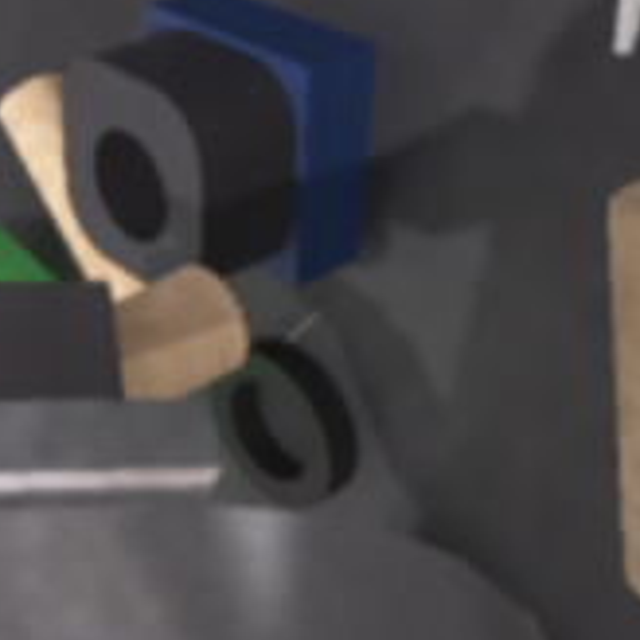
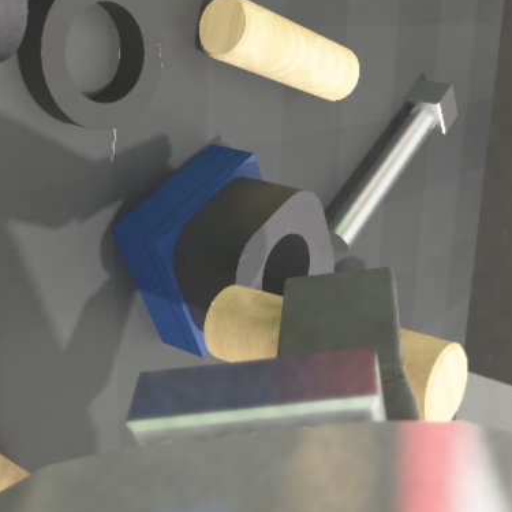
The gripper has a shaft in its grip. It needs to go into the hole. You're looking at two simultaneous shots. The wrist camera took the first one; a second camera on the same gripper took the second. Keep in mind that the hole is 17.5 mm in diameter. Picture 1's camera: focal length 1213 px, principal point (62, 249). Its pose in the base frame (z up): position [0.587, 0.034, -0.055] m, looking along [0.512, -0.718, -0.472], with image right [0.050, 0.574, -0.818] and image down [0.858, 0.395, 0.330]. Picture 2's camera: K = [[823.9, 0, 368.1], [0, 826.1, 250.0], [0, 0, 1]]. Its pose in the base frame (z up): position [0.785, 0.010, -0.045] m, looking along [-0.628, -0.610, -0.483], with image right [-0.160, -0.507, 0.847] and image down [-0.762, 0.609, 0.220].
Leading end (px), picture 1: (213, 315)
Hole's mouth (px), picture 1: (129, 186)
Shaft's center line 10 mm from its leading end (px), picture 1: (154, 345)
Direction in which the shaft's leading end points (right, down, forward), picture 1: [0.82, -0.36, 0.44]
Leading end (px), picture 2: (227, 320)
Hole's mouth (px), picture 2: (286, 271)
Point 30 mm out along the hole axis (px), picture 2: (403, 305)
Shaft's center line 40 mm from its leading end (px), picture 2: (403, 373)
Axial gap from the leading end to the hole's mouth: 4 mm
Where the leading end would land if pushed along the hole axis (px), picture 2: (210, 315)
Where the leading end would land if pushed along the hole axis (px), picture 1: (238, 304)
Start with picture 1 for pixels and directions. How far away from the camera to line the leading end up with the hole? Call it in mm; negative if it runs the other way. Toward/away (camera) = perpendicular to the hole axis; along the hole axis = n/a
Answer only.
14
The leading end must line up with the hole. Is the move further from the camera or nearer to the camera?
Further
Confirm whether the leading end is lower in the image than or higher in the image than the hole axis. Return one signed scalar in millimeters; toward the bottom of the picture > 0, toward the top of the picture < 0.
21
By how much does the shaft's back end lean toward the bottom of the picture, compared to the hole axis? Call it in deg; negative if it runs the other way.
1.4
